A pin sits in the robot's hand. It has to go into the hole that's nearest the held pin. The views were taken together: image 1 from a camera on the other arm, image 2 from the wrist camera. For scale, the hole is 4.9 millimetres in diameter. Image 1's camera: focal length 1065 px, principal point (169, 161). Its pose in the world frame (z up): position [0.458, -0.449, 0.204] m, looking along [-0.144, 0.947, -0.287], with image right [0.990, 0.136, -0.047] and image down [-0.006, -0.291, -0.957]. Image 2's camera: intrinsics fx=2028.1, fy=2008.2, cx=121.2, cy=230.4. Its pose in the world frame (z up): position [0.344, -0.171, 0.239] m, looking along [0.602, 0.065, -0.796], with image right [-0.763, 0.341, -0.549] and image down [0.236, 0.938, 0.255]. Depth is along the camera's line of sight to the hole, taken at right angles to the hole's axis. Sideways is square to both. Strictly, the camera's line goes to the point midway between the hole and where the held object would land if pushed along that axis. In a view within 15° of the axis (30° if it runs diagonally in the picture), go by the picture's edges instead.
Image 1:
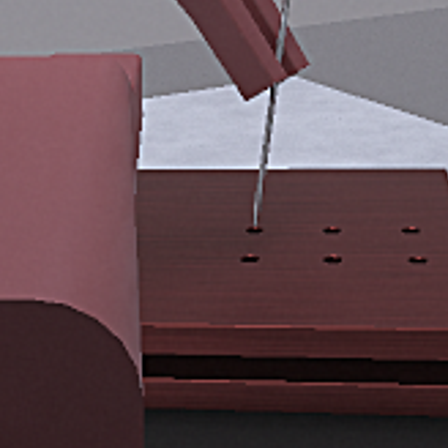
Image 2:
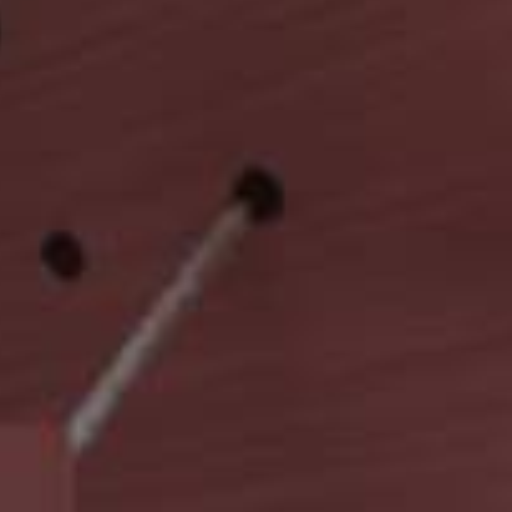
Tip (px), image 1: (254, 226)
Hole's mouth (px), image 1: (254, 229)
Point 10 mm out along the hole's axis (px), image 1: (253, 197)
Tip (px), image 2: (248, 201)
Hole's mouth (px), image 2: (255, 197)
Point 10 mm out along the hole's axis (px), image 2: (194, 227)
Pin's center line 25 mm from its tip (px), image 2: (104, 398)
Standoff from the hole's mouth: 1.1 mm
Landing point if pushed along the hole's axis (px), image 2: (255, 198)
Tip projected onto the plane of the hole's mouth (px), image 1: (254, 229)
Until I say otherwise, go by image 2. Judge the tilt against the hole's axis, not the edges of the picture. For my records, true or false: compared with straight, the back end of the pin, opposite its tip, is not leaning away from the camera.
False
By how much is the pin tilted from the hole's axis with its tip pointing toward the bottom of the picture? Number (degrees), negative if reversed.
-21
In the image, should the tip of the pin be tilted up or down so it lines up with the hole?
down
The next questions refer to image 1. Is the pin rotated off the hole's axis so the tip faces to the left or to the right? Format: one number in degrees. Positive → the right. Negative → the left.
-9
